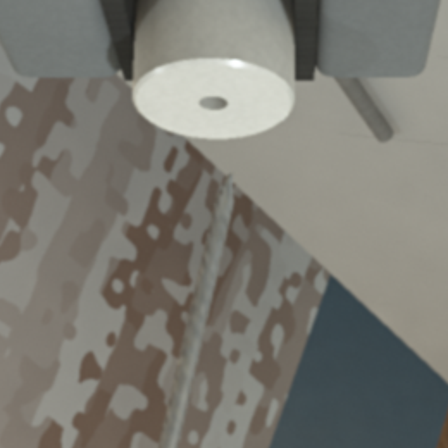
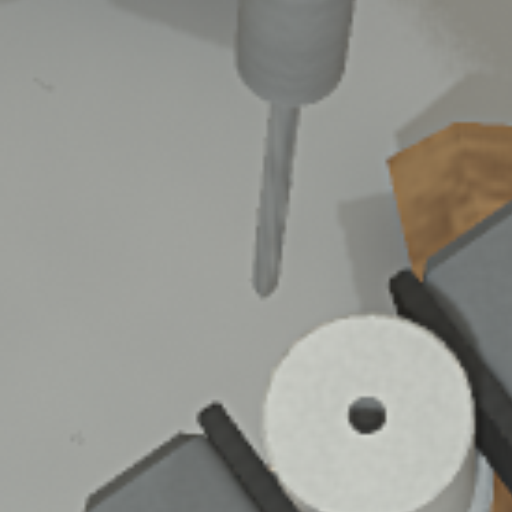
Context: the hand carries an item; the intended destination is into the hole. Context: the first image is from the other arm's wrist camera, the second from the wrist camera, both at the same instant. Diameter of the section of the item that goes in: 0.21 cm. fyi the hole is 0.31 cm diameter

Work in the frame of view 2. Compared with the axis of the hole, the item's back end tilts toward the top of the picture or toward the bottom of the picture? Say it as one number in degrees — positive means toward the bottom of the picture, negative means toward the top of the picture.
-10

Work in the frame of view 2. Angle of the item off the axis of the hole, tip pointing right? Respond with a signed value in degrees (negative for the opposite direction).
-7

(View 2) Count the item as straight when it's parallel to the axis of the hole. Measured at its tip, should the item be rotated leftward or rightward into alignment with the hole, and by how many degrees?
Rightward, 7°

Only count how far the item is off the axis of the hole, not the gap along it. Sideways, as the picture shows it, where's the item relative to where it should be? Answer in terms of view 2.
Too far left

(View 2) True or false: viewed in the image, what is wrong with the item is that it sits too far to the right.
False

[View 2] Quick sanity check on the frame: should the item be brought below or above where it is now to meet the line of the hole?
Below

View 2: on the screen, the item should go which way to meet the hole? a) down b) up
a
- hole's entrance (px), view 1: [213, 103]
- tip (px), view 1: [230, 173]
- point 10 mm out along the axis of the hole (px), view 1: [211, 189]
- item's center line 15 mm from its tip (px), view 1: [202, 298]
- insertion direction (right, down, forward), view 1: [0.00, -0.94, 0.35]
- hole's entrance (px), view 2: [367, 415]
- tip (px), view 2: [263, 297]
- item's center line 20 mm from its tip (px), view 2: [275, 188]
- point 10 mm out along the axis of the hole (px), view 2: [361, 389]
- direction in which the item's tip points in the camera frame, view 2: [-0.13, 0.39, 0.91]
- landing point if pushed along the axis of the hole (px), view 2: [265, 304]
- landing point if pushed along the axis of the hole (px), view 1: [230, 155]
